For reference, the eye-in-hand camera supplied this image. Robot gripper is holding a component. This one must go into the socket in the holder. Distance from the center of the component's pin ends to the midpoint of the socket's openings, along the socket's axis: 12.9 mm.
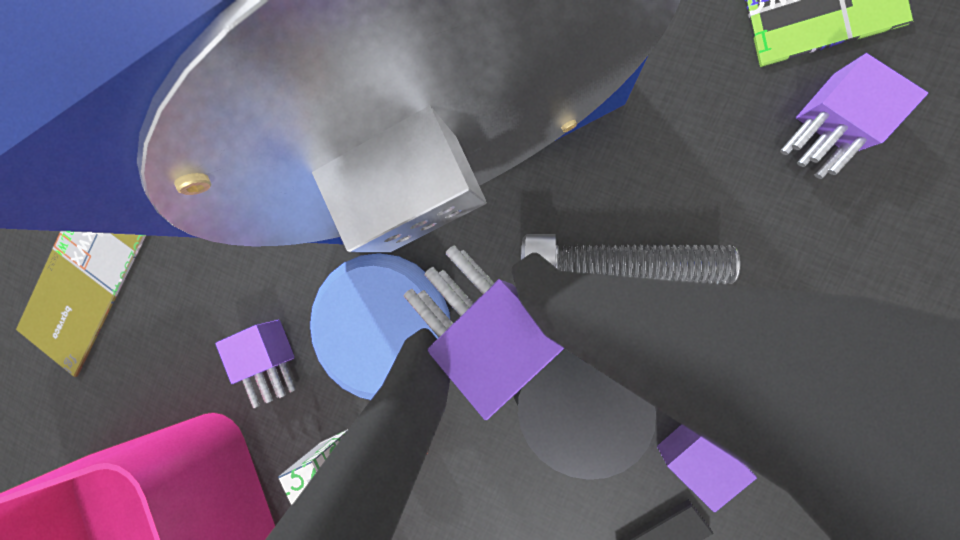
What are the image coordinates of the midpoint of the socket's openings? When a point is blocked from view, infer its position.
(423, 225)
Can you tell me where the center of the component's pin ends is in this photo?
(434, 272)
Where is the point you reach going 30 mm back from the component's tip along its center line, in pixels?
(509, 357)
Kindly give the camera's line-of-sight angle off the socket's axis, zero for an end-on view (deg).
79°
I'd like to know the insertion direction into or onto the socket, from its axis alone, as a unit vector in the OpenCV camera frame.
[-0.42, -0.91, 0.04]
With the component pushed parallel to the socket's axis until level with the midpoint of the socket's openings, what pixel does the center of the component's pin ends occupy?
(415, 230)
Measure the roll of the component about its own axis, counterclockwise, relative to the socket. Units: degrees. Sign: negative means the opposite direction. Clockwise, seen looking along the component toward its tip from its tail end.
-1
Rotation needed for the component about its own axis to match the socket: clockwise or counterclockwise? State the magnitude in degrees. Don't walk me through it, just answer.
Counterclockwise, 1°
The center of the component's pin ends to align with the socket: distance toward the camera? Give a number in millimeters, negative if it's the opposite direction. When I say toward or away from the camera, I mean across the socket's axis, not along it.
0.8
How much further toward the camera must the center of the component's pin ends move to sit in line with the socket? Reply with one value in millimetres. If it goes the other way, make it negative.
0.8
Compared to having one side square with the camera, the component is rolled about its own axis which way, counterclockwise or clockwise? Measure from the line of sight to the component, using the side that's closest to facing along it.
Counterclockwise
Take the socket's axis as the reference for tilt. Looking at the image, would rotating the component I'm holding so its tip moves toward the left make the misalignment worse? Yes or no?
Yes
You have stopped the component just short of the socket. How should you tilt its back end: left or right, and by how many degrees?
Left, 16°
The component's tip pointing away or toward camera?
away
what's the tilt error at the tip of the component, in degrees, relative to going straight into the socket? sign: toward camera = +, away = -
-14°
